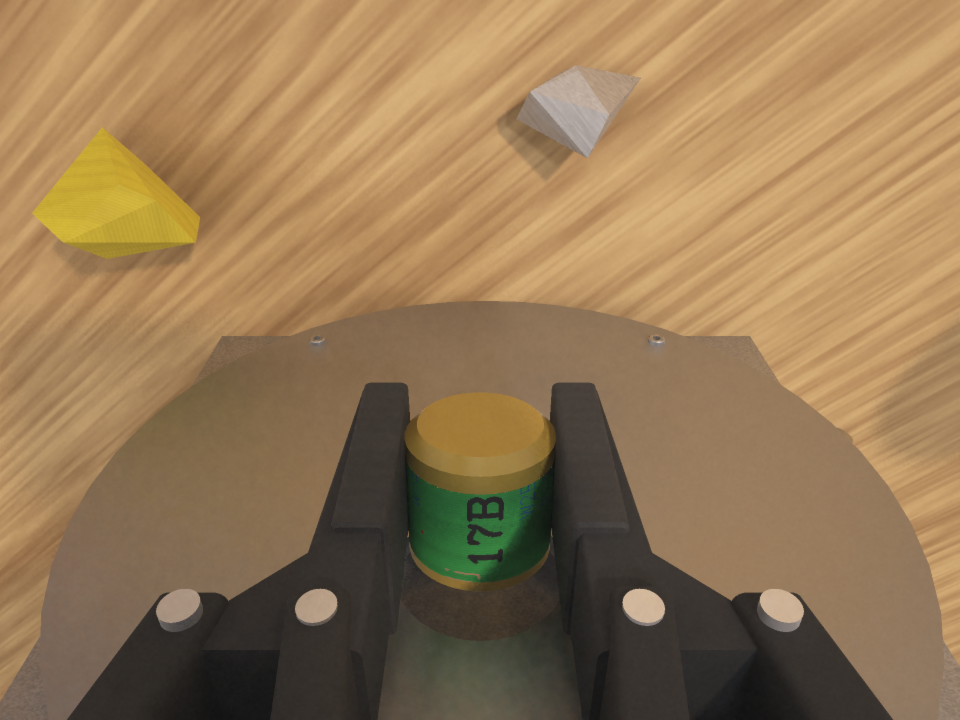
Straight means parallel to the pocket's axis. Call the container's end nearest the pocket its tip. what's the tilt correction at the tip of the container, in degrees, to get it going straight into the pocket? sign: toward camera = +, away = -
-7°
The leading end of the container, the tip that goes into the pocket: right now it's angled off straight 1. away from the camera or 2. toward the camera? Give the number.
2
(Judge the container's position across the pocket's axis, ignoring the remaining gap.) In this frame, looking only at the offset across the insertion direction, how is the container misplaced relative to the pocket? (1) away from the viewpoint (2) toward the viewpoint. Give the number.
1
